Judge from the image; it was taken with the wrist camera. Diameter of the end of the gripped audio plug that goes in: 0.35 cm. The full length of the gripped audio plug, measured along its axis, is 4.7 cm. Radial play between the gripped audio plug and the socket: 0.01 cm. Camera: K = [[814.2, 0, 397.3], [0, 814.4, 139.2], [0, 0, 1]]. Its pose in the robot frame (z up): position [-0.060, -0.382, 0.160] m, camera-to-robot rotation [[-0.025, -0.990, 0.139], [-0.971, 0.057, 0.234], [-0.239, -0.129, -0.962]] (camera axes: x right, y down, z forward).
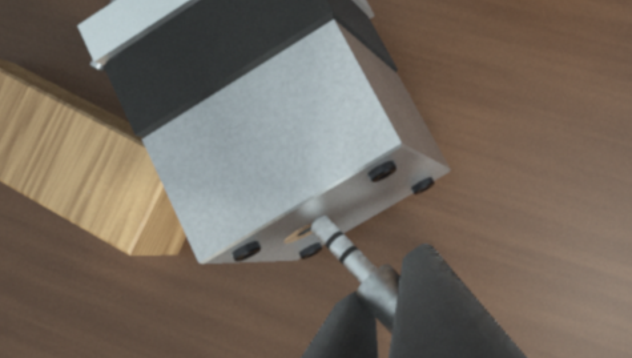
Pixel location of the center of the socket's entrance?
(307, 230)

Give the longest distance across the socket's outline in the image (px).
22 px

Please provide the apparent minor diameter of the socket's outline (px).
4 px

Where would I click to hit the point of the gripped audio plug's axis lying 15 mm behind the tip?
(377, 285)

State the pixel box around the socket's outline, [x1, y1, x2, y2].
[297, 225, 316, 235]

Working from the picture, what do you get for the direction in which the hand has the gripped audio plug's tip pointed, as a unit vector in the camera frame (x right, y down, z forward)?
[-0.67, -0.63, 0.38]

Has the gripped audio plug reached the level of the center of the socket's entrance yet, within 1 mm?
yes

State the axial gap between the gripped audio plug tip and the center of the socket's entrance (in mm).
0.6 mm

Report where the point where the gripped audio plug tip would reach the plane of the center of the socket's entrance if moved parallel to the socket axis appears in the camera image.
(315, 218)

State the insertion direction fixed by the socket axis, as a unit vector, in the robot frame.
[0.89, 0.46, 0.00]

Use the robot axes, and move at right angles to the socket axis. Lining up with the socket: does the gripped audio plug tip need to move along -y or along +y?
+y

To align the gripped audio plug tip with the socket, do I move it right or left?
left

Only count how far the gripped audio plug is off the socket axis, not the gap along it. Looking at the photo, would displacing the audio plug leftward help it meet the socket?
Yes

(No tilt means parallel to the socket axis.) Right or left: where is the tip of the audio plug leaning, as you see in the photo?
left

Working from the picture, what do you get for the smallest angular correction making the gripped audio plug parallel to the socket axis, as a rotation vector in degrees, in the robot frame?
[3, -6, -18]

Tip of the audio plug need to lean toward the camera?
Yes

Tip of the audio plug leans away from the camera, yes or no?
Yes

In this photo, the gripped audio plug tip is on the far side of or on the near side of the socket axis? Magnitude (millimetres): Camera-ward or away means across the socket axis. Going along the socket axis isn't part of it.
near side, 6.0 mm

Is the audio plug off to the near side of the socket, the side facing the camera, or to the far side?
near

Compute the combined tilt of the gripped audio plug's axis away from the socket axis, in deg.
20 degrees
